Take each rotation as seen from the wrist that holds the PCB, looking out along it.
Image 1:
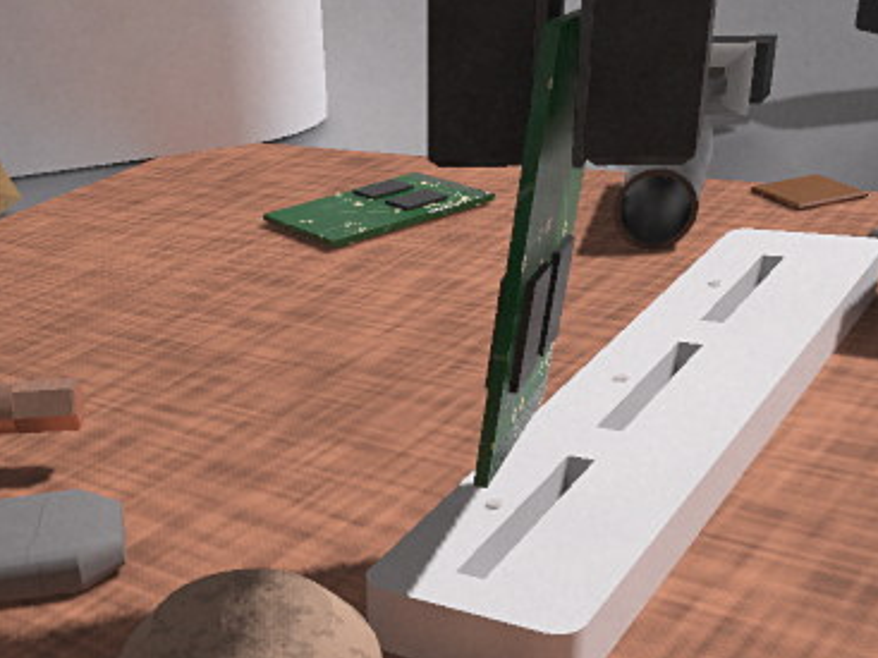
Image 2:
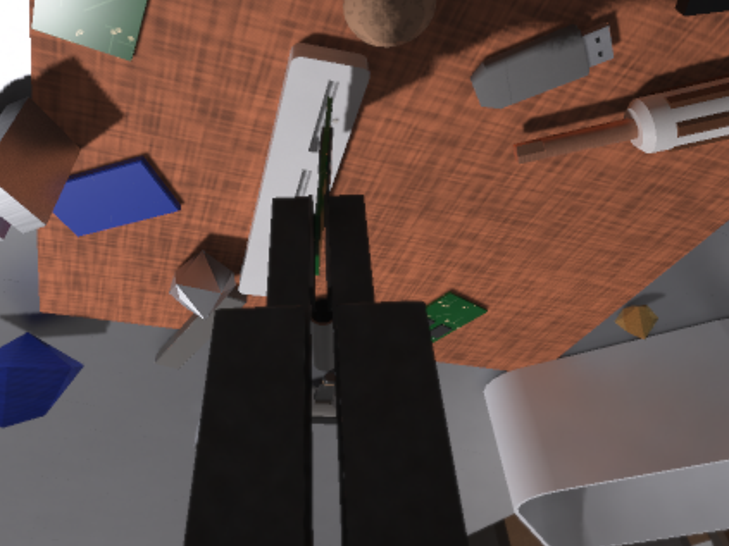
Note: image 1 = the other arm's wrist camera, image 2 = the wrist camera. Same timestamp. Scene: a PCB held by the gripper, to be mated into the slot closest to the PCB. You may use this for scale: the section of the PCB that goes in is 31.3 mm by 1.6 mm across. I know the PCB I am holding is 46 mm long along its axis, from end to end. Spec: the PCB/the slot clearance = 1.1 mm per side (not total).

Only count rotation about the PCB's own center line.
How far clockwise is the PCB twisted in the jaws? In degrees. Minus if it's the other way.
3
